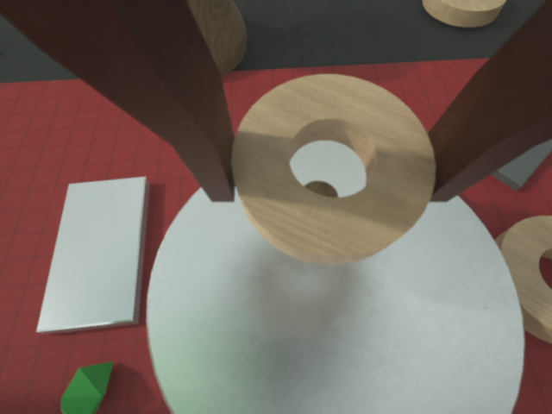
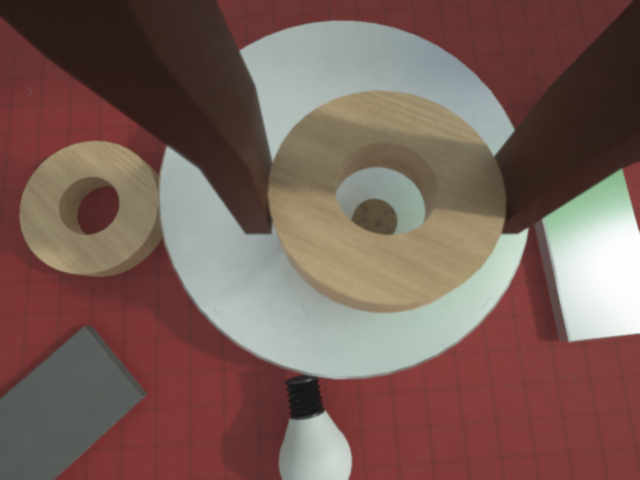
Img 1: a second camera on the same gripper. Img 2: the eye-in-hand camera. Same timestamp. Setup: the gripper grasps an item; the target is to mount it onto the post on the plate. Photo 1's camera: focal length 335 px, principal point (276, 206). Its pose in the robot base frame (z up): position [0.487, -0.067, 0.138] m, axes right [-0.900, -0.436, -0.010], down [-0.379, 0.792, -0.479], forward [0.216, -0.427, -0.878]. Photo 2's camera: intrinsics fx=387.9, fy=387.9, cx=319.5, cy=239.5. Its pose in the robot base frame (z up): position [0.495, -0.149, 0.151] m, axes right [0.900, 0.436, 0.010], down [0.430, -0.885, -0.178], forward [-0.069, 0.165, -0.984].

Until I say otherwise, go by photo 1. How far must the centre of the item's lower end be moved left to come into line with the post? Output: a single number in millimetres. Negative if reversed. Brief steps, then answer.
Leading end at (326, 174), post at (318, 197)
Gap along the axis ≈ 12.7 mm
Pushed straight on, it lands at (321, 197)
Its miss has a component of 2.9 px right
Scale that way ≈ 3.2 px/mm
Offset = 2.9 / 3.2 = 0.9 mm
Final answer: 0.9
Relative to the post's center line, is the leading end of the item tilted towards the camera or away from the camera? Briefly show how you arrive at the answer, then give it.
Leading end at (326, 174)
10 mm back along its center line: (332, 158)
If it were straight, that would be at (331, 152)
The difference has a component of 4.8 px towards the camera
At about 3.14 px/mm, that's 4.8 / 3.14 = 1.5 mm
Its rear end leans asin(1.5 / 10) = 9° that way, so its leading end points away from the camera
Final answer: away
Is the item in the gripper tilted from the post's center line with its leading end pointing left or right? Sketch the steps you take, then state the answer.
Leading end at (326, 174)
10 mm back along its center line: (332, 158)
If it were straight, that would be at (331, 152)
The difference has a component of 1.9 px right
At about 3.97 px/mm, that's 1.9 / 3.97 = 0.5 mm
Its rear end leans asin(0.5 / 10) = 3° that way, so its leading end points left
Final answer: left
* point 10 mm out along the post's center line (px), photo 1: (322, 179)
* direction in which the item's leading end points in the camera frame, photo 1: [0.00, 0.33, 0.94]
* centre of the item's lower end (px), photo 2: (379, 207)
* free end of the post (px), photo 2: (374, 220)
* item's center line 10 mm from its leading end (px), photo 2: (385, 188)
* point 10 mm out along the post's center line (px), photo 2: (380, 211)
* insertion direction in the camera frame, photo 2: [-0.01, 0.18, 0.98]
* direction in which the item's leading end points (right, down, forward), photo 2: [0.00, 0.33, 0.94]
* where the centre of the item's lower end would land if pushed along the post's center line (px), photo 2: (371, 219)
